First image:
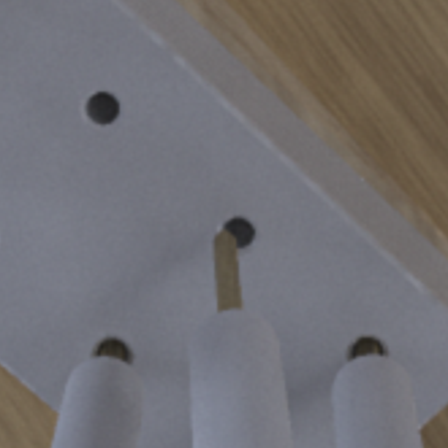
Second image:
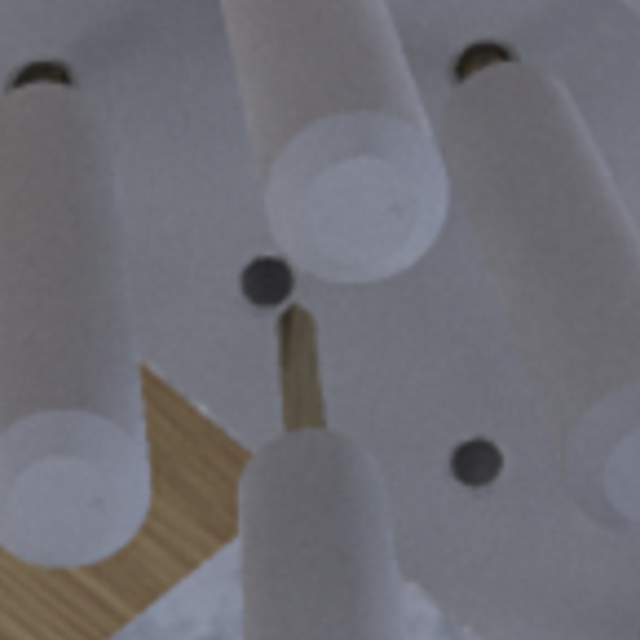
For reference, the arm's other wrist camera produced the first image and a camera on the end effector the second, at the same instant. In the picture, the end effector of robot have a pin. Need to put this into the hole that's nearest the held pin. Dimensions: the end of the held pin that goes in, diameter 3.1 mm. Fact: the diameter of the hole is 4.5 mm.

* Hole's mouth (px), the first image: (238, 234)
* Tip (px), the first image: (223, 230)
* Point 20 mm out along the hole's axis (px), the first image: (235, 287)
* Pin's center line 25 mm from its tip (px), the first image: (230, 305)
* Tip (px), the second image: (293, 303)
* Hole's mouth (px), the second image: (268, 285)
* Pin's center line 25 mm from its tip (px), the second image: (304, 423)
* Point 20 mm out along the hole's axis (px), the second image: (289, 388)
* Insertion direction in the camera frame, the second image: [-0.07, -0.47, 0.88]
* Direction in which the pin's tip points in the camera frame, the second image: [-0.02, -0.43, 0.90]
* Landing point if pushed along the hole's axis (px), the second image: (292, 297)
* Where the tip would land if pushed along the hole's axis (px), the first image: (223, 226)

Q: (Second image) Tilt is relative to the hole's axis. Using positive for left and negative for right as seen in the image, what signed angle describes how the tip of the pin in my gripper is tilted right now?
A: -3°

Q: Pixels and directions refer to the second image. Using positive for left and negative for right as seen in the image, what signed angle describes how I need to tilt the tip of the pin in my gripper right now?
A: 3°

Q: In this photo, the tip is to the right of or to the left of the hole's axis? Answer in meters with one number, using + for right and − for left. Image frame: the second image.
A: 0.002

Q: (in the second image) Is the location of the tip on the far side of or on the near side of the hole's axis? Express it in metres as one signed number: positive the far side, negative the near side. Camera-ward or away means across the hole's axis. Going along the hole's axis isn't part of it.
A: 0.001

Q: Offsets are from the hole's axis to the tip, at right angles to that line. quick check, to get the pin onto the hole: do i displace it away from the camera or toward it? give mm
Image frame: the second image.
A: toward the camera, 1 mm

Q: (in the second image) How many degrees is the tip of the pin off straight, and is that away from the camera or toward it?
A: 3°, away from the camera

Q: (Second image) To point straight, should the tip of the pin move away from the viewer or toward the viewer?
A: toward
